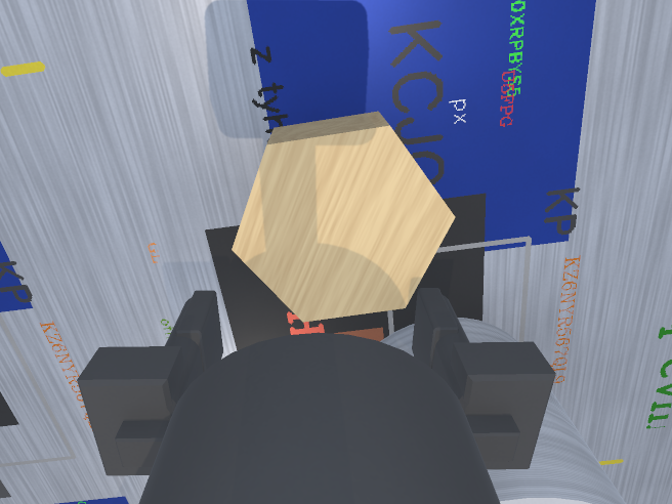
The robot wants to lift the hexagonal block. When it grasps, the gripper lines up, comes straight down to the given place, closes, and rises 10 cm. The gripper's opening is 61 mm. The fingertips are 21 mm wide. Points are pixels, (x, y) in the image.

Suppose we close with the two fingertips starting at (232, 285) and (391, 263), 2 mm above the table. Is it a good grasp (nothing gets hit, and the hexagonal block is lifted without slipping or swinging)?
No.
